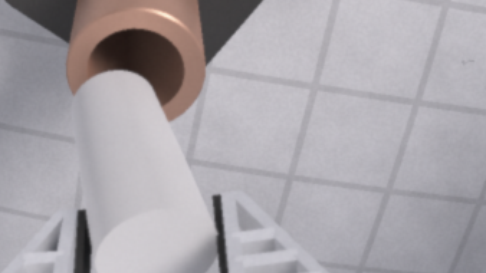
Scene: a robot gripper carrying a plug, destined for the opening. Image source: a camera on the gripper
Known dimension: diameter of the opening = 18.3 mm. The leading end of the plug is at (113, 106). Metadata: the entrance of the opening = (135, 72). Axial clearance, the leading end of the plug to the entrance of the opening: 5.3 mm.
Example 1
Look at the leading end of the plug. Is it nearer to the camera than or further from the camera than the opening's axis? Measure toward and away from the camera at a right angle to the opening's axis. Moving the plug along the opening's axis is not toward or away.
Further

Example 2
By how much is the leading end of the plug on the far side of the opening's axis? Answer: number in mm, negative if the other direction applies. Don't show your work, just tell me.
+5

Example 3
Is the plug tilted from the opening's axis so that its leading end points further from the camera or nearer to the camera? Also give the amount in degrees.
Nearer, 3 degrees

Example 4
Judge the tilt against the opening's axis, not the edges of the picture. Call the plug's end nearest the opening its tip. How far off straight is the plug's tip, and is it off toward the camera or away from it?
3°, toward the camera

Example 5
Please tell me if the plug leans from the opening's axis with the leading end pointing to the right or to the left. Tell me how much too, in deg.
Left, 12 degrees

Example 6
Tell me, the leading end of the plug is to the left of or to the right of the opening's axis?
Left

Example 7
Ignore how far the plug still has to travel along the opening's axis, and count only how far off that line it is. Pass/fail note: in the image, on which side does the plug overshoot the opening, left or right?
Left

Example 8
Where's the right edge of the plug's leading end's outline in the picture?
(155, 103)

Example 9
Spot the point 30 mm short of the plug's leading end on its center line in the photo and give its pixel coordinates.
(146, 216)

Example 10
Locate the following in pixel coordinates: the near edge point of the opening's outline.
(138, 28)

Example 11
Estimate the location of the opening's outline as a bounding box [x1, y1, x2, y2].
[86, 28, 184, 113]

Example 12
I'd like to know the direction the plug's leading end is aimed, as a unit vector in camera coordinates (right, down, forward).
[-0.19, -0.42, 0.89]

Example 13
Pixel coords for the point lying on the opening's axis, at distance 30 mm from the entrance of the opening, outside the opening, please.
(132, 166)

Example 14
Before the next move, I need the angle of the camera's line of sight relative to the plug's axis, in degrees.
36 degrees

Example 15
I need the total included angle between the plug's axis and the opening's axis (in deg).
12 degrees
